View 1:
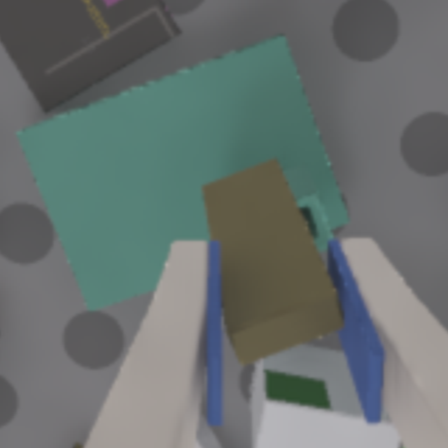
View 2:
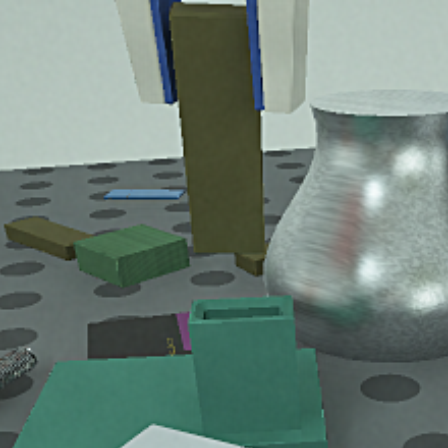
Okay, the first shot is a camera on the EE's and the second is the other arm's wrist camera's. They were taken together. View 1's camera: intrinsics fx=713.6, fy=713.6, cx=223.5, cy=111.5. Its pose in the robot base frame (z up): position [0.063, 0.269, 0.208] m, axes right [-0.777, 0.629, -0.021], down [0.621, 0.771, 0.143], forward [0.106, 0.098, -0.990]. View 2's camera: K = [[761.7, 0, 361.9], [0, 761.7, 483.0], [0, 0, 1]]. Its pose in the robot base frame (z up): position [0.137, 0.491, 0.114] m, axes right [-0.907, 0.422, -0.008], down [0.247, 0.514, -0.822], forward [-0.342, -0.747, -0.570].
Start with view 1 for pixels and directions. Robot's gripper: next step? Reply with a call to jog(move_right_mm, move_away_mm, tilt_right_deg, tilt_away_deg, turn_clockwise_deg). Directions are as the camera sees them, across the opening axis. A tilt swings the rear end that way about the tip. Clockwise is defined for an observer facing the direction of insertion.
jog(6.4, 15.9, -6, -11, 0)
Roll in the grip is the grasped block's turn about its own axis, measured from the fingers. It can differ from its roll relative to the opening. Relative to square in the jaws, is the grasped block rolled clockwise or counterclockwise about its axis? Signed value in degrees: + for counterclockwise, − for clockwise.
20.0
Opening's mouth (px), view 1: x=277, y=236
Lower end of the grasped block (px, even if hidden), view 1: x=243, y=184
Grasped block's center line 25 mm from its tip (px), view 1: x=260, y=238
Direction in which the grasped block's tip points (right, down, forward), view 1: [-0.10, -0.32, 0.94]
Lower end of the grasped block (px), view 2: x=229, y=247
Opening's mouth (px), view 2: x=241, y=308
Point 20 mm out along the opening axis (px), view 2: x=233, y=225
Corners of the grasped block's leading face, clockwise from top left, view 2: x=197, y=241, x=262, y=241, x=262, y=253, x=196, y=253
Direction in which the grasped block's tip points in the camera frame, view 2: [-0.06, 0.69, 0.72]
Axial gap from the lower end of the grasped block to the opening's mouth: 9.7 mm
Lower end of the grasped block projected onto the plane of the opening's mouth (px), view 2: x=233, y=284
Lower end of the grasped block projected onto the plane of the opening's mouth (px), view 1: x=243, y=174
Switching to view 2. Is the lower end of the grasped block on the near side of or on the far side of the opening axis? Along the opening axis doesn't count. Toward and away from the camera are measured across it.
Far side
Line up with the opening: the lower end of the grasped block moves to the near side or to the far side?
Near side
